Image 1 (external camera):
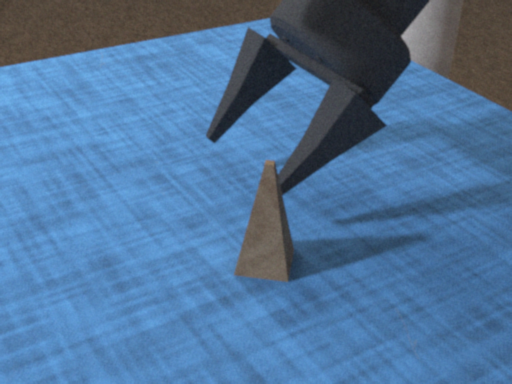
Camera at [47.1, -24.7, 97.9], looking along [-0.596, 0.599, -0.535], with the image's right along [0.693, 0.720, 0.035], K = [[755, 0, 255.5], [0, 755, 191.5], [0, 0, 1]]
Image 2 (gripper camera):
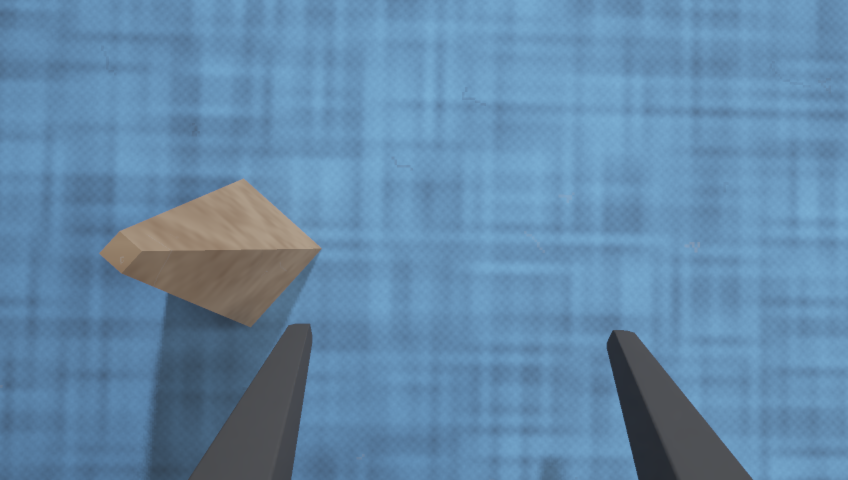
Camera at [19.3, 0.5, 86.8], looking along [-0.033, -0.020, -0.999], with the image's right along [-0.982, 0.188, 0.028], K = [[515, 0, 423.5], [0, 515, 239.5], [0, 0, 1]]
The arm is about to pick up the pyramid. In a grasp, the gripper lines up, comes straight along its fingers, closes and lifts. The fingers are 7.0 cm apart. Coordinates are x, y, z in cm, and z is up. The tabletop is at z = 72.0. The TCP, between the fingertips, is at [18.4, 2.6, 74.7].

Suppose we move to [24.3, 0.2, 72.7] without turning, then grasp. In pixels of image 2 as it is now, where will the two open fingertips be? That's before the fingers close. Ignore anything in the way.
[94, 275] and [356, 281]

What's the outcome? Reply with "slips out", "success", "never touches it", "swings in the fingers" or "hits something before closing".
slips out

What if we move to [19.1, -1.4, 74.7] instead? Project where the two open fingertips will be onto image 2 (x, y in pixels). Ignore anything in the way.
[254, 170] and [551, 178]

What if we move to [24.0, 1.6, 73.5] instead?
[96, 328] and [373, 334]
